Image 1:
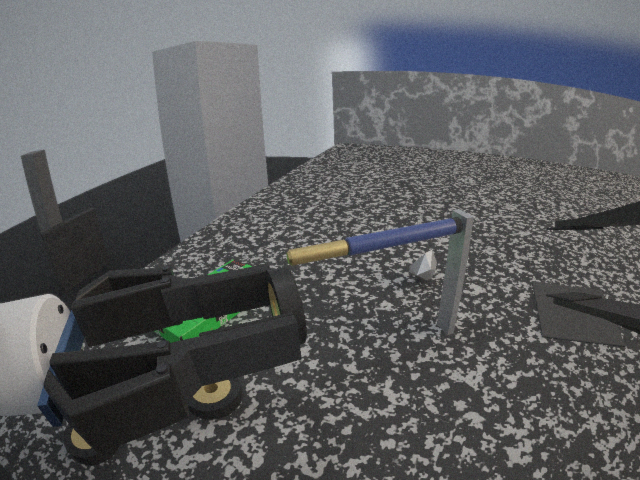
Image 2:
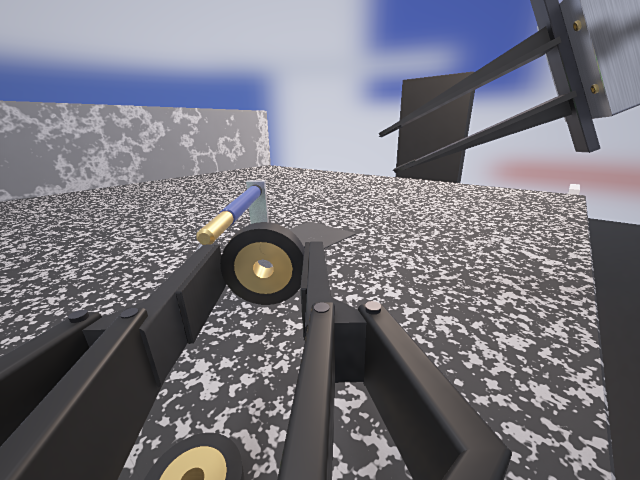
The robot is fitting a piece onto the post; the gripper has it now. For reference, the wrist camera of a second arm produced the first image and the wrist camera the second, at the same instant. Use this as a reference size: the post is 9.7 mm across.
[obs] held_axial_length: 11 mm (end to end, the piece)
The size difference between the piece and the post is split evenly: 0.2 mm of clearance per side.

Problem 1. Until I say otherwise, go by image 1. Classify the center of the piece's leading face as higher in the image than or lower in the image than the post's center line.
lower
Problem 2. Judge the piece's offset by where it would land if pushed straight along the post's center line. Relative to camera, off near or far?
Near
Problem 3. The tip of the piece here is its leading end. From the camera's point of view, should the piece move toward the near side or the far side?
Toward the far side.
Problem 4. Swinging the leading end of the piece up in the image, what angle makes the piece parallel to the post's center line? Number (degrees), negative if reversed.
-1
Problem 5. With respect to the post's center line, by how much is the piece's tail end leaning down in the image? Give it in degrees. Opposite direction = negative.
1
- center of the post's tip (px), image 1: (287, 258)
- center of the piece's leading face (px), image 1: (294, 305)
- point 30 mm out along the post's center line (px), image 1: (237, 267)
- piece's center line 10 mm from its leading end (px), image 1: (276, 309)
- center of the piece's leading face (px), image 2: (266, 259)
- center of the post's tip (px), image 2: (204, 238)
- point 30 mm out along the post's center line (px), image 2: (177, 263)
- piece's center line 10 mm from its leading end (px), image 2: (263, 268)
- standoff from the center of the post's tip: 6 mm
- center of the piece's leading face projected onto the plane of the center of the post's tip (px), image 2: (268, 255)
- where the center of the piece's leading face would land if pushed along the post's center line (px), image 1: (304, 302)
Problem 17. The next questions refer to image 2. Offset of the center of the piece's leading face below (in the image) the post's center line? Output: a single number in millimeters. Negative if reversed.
9
